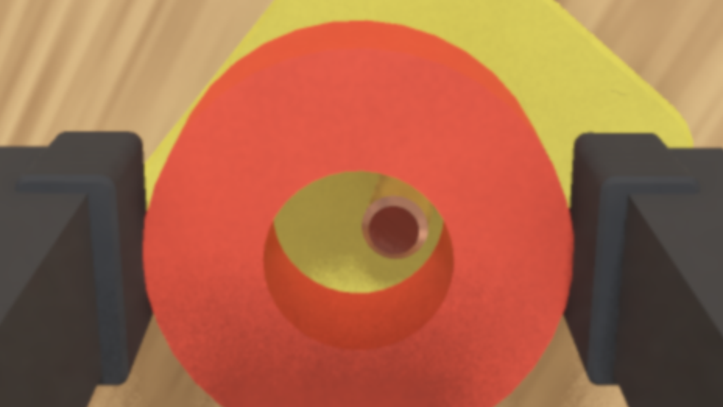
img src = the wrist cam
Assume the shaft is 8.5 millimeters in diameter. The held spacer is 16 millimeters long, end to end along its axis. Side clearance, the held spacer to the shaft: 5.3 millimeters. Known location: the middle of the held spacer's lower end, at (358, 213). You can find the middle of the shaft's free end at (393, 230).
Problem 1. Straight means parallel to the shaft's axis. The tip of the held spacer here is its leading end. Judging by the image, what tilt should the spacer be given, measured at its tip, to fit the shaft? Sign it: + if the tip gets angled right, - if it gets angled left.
7°
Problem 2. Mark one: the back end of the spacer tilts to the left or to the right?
right
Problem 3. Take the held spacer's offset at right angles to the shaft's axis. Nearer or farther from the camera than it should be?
nearer
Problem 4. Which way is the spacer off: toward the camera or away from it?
Toward the camera, 7.0 mm.
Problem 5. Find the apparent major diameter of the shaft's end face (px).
51
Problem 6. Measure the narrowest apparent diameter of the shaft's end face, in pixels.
48
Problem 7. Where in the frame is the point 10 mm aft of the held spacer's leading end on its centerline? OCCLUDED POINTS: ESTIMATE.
(358, 243)
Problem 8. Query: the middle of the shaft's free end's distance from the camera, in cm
16.0 cm
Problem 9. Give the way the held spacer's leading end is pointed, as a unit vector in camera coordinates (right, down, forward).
[-0.01, -0.37, 0.93]
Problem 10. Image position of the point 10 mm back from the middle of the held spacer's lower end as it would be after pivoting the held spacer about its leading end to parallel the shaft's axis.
(346, 242)
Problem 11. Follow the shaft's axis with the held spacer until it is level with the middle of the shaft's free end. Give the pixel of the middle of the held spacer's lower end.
(377, 168)
